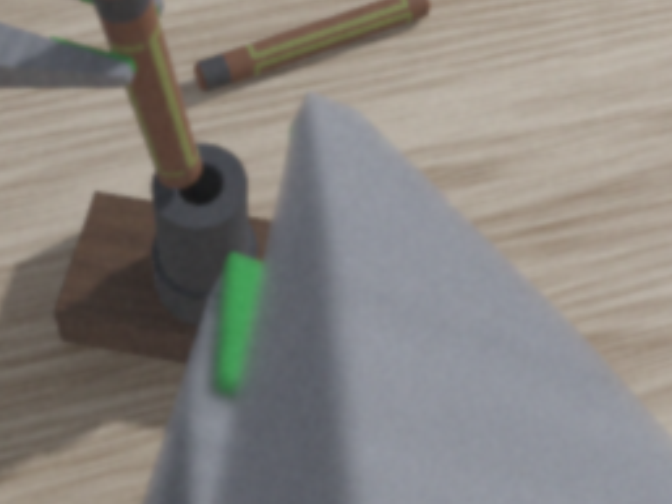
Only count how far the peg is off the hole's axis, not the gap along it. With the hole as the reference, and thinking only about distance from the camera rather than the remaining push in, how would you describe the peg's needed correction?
Closer to the camera
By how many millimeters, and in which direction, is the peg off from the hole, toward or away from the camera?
2 mm away from the camera
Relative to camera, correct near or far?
Near
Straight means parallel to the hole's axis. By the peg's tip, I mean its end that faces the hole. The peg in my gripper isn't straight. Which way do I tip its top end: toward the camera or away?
Away from the camera.
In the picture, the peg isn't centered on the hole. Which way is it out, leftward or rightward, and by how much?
Leftward, 4 mm
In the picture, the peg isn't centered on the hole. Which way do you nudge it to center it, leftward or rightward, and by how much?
Rightward, 4 mm
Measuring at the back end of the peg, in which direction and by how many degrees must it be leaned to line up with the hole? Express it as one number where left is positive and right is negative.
-5°
